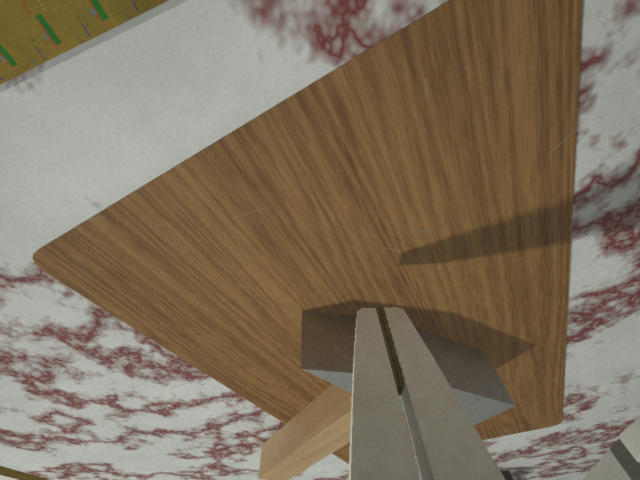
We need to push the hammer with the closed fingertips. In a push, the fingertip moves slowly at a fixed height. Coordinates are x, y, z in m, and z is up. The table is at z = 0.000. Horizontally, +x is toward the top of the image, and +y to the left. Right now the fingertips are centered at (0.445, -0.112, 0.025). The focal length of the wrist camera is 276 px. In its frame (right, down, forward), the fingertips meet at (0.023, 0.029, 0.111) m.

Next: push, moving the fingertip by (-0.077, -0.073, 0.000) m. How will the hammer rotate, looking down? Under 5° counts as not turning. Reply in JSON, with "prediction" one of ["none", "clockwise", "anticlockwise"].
{"prediction": "clockwise"}

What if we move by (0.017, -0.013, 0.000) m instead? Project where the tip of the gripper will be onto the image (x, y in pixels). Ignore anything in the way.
(420, 281)

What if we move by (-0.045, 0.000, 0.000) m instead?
(367, 369)

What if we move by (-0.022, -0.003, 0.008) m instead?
(383, 359)

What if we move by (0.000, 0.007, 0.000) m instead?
(361, 312)
